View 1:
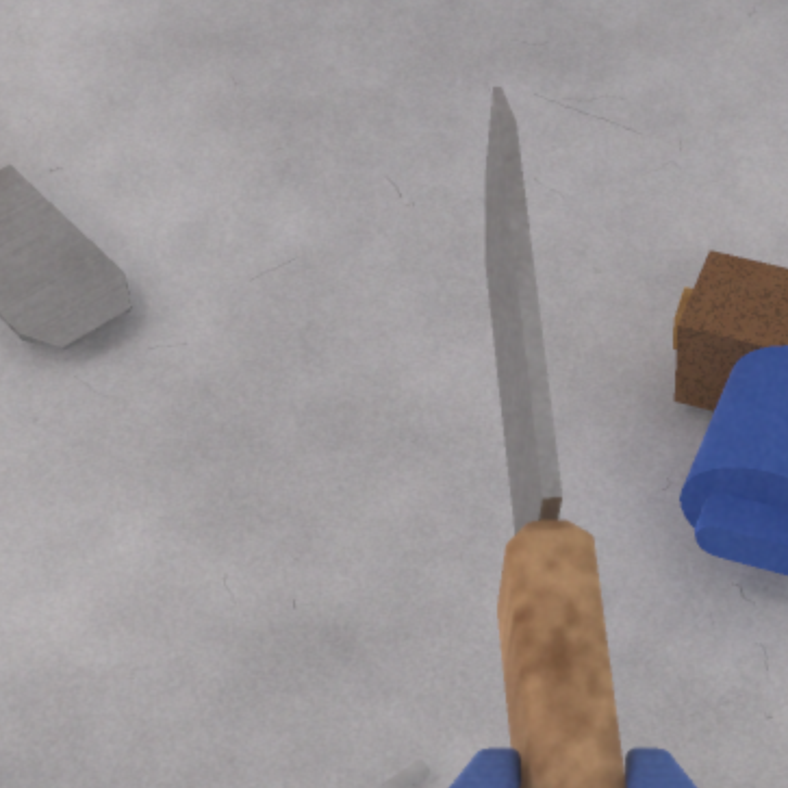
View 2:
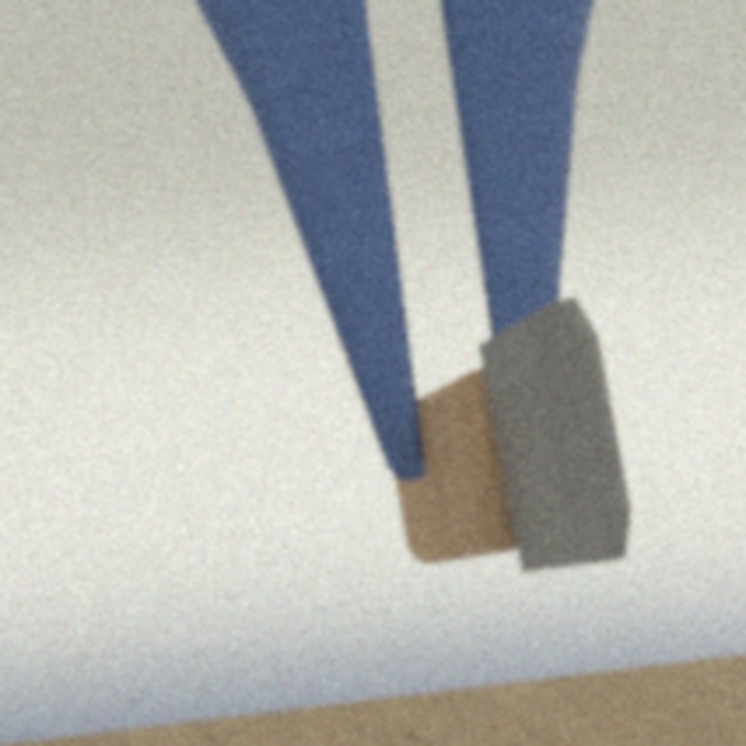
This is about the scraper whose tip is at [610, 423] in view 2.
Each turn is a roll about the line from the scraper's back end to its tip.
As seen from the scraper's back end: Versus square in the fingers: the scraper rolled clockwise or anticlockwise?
Clockwise

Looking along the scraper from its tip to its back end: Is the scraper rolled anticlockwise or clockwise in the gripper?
Anticlockwise

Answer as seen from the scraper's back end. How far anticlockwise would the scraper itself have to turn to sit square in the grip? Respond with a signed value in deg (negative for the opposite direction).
6
